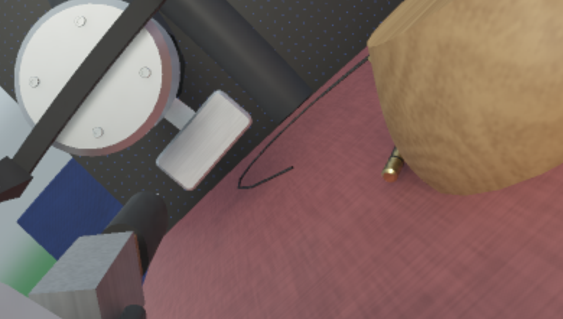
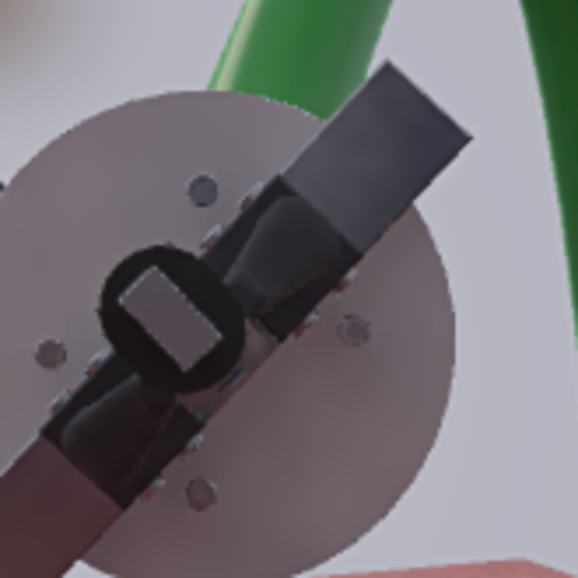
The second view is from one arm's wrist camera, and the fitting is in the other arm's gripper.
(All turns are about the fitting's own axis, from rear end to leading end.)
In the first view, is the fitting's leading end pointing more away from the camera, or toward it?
Away
